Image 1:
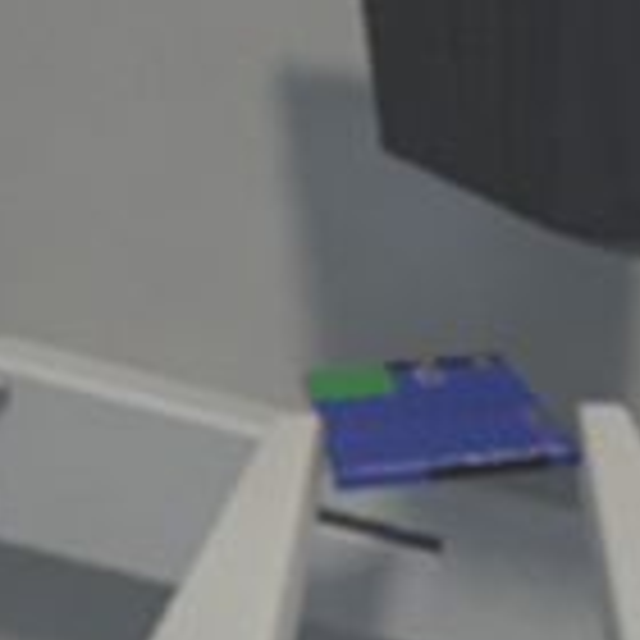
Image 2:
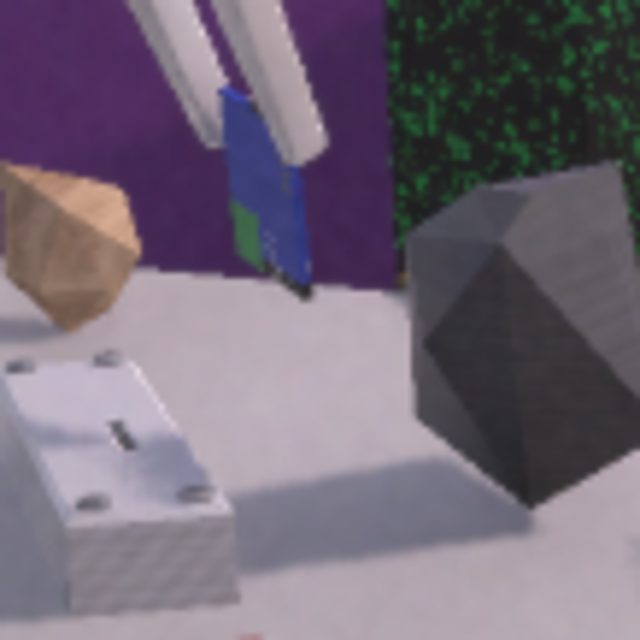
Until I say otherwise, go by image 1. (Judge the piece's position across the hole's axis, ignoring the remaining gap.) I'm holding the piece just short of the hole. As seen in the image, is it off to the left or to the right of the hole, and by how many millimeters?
To the right, 7.4 mm

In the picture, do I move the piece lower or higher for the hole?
Move it lower in the picture.

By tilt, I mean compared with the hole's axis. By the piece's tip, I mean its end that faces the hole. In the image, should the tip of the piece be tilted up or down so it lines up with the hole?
down

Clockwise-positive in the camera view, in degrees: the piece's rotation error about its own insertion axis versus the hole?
-17.7°

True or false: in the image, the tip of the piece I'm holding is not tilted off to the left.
False

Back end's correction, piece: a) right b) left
b

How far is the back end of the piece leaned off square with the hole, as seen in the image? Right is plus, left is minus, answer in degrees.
12.4°
